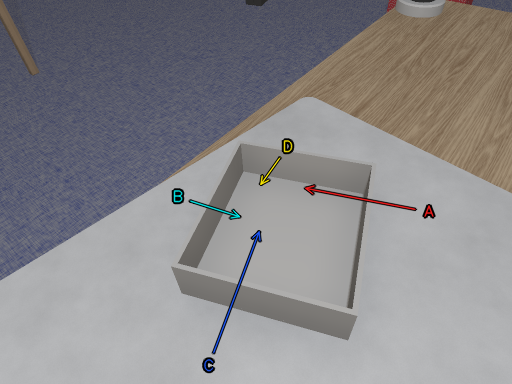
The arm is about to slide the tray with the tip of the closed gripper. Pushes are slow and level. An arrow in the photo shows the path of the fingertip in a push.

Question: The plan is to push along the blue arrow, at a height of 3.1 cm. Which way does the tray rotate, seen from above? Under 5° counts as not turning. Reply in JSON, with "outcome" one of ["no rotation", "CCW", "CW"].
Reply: {"outcome": "CW"}
